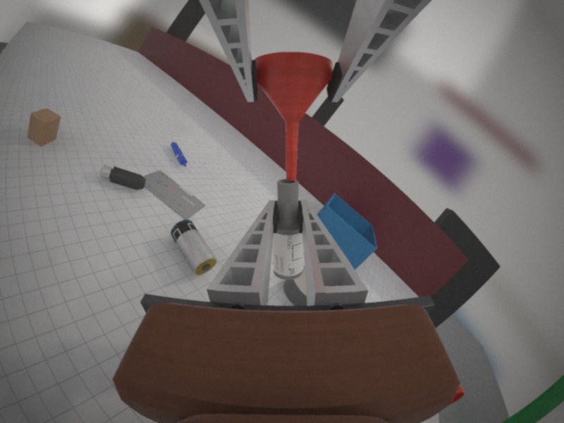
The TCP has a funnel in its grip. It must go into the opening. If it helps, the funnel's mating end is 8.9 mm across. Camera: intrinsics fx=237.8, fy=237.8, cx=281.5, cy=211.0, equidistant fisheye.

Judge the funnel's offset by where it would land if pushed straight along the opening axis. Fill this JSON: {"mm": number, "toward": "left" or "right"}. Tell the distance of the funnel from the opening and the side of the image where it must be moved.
{"mm": 2.3, "toward": "left"}
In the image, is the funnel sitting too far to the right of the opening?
Yes
